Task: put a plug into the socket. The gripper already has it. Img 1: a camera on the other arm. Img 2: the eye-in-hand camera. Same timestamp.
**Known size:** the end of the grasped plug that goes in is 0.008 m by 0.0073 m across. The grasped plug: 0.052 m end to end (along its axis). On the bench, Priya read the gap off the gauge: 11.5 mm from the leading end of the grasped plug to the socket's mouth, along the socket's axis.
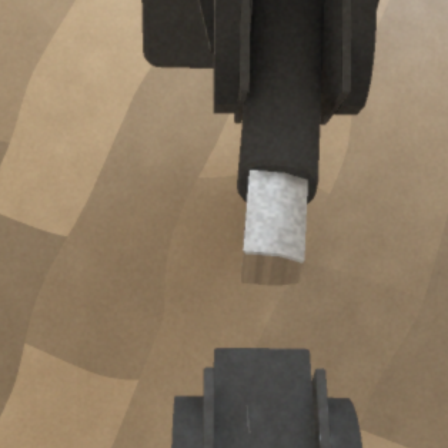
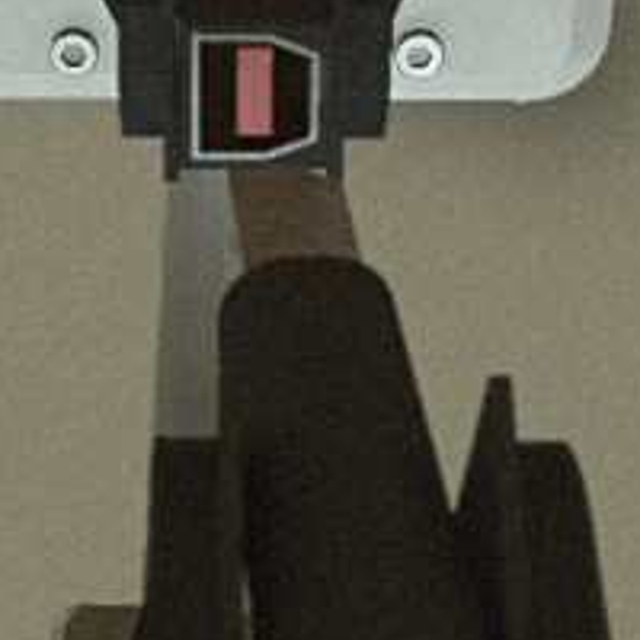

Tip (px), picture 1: (271, 271)
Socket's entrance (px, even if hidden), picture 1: (258, 369)
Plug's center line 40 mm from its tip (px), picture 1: (286, 26)
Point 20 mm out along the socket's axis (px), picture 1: (254, 229)
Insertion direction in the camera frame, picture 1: [-0.01, 0.83, -0.56]
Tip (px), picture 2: (283, 218)
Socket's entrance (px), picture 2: (254, 97)
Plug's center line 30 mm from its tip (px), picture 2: (346, 536)
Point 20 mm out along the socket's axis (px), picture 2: (259, 234)
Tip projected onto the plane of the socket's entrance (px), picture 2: (278, 142)
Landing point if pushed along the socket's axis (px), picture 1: (275, 356)
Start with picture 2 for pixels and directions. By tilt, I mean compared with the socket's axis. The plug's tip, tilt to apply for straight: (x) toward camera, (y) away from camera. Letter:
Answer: y
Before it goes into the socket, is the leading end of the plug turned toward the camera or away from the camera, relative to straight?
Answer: toward
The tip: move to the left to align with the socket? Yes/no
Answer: Yes
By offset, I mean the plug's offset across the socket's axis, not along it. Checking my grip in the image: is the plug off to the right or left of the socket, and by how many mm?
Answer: Right, 1.5 mm
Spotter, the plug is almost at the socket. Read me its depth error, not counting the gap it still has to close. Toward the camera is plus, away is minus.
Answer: -3.4 mm
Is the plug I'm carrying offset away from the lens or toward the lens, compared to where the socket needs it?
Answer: It's offset away from the lens.
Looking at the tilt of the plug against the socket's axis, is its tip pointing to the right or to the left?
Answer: Left
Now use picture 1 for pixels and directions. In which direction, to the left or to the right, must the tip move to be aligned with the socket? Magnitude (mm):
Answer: Left, 2.0 mm
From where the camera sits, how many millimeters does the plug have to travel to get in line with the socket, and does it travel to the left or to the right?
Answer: 2.0 mm, to the left
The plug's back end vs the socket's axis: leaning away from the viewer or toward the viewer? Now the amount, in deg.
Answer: Toward, 4°
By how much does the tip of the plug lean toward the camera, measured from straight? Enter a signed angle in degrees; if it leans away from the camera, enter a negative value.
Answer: -4°
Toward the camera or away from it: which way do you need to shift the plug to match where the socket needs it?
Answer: Away
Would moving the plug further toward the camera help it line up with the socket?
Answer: No
